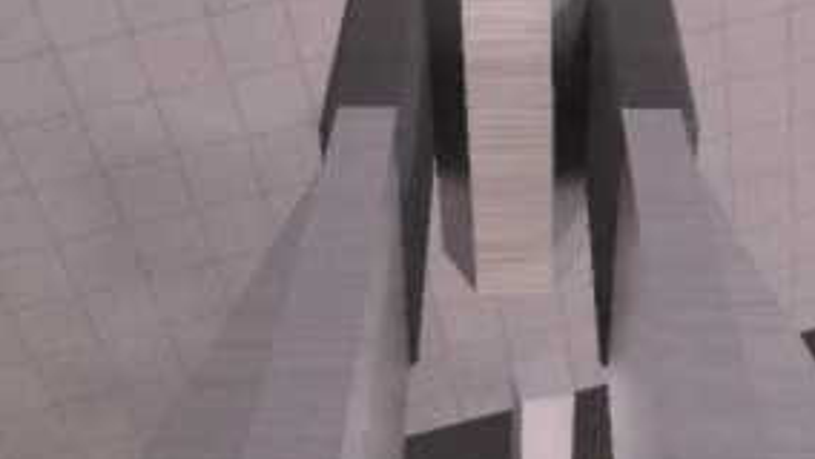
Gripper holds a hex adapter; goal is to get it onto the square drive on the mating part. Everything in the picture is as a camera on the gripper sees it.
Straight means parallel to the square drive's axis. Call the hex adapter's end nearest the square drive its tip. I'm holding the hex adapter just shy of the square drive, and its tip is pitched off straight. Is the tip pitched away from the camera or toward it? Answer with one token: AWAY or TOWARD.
AWAY

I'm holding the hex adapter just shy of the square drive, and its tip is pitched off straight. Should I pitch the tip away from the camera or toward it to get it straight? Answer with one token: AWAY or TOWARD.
TOWARD

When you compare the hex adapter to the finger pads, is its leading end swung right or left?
right

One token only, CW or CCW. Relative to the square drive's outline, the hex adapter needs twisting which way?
CCW

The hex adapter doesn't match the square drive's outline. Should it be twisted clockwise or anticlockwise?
anticlockwise

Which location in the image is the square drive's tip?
(542, 378)

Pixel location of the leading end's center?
(514, 250)

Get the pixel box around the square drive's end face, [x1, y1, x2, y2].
[511, 355, 574, 402]

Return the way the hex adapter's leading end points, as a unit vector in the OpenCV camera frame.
[0.01, 0.80, 0.60]

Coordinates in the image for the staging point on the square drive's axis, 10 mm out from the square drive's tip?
(543, 316)

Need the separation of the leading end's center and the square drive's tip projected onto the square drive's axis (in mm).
20.1

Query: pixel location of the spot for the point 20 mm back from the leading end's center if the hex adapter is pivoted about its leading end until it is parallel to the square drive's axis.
(514, 96)
